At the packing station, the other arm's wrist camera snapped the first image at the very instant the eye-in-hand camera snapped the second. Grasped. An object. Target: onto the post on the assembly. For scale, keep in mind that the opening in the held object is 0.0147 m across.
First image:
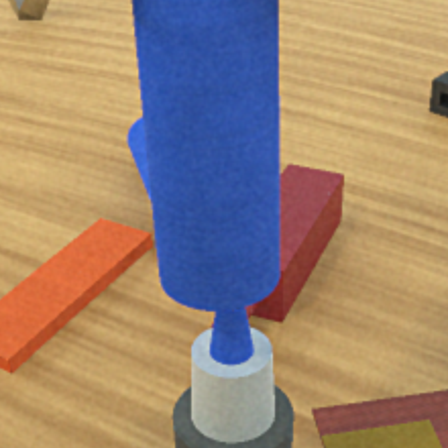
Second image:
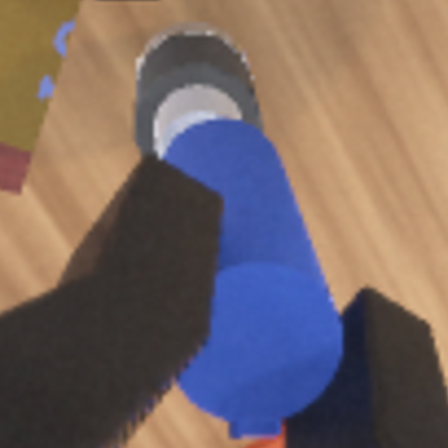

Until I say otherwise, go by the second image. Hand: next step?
Move the object 2 mm left and 1 mm away from the camera. Then push it straight on.
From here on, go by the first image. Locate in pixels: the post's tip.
(230, 304)
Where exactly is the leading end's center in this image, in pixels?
(219, 275)
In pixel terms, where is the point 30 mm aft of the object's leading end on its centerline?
(208, 72)
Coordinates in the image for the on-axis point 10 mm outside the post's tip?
(229, 246)
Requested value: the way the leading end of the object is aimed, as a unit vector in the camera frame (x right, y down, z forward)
[0.04, 0.73, 0.68]
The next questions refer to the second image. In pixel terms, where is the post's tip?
(203, 171)
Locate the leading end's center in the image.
(221, 178)
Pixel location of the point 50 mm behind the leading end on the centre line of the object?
(254, 337)
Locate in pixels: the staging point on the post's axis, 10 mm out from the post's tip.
(205, 195)
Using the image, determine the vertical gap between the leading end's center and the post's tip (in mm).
7 mm
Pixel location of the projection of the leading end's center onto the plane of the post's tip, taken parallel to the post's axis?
(219, 163)
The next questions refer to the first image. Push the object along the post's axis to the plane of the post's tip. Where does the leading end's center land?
(220, 313)
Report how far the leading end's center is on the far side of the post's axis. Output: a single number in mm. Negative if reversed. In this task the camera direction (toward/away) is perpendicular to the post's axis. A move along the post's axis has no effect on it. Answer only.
-2
